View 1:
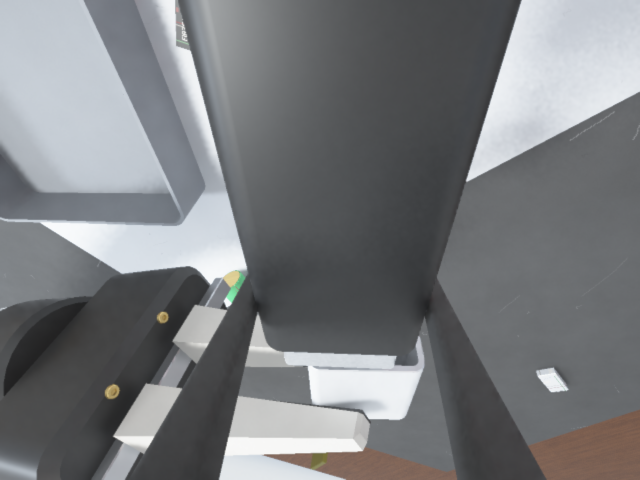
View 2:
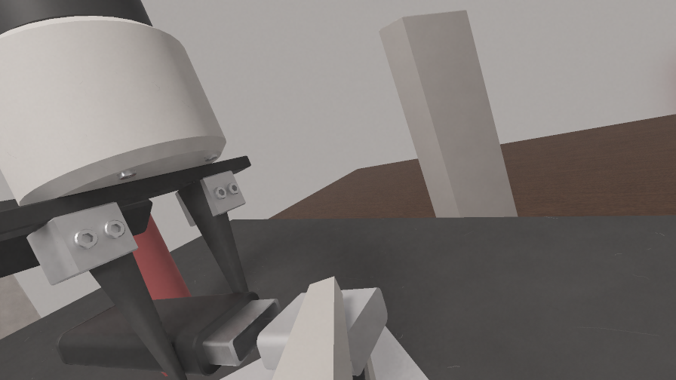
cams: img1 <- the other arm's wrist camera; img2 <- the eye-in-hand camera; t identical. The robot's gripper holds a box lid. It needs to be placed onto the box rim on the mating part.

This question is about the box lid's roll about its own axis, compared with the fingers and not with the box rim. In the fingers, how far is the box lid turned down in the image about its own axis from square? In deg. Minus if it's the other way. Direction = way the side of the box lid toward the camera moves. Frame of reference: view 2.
-13

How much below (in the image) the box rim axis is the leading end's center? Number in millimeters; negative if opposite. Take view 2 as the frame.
-0.5

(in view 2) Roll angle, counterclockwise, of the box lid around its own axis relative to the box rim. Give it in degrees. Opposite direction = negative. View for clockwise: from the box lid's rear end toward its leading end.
-1

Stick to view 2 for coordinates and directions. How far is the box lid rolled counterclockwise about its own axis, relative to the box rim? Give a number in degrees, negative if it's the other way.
-1

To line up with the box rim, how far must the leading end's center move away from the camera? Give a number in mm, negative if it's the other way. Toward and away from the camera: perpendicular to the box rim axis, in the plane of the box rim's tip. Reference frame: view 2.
-8.4

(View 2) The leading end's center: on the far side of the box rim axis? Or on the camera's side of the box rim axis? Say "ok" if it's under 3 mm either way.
far side
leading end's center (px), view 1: (365, 348)
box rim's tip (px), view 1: (339, 350)
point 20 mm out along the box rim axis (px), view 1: (338, 384)
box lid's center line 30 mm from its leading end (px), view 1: (359, 393)
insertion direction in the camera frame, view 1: [-0.03, -0.72, -0.70]
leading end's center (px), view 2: (287, 327)
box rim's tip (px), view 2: (259, 329)
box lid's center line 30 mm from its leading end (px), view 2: (358, 326)
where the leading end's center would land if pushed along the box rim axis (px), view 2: (274, 327)
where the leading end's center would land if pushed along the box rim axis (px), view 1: (366, 336)
